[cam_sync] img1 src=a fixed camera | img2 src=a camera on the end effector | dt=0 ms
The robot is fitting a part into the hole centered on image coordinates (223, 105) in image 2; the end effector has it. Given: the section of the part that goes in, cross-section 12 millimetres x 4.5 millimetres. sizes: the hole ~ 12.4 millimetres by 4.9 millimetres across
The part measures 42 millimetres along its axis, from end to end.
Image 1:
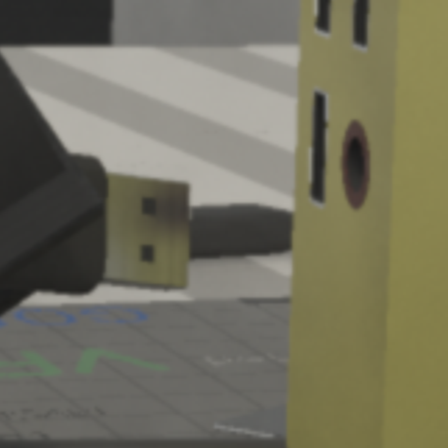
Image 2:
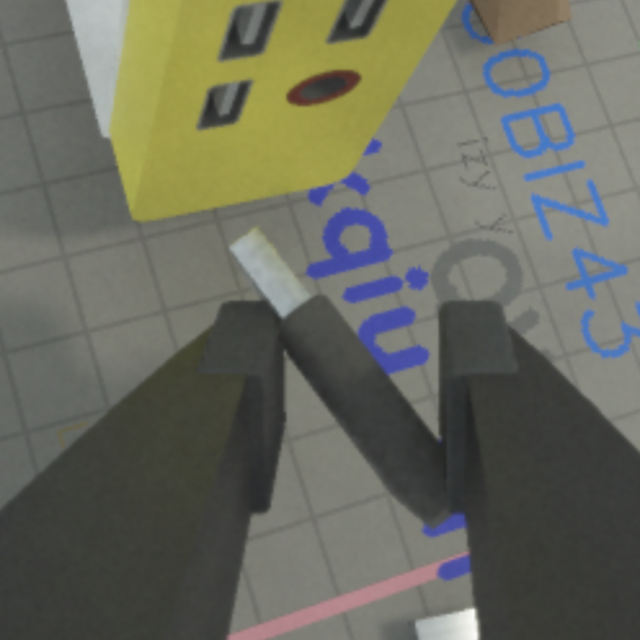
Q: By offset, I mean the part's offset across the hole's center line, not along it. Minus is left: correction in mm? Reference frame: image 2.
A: 2.0 mm
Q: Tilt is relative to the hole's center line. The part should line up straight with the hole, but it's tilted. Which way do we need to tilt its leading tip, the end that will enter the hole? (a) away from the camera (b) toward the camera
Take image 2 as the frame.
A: b
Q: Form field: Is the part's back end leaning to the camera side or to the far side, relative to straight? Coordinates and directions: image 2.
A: The back end leans 5° to the camera side.
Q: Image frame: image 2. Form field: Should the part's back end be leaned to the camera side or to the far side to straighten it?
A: The back end should be leaned 5° to the far side.
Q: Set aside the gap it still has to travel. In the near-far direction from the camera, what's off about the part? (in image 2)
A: It's too far from the camera.
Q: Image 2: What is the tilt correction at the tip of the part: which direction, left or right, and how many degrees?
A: Right, 20°
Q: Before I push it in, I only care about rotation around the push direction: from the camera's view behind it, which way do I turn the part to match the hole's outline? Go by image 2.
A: Clockwise
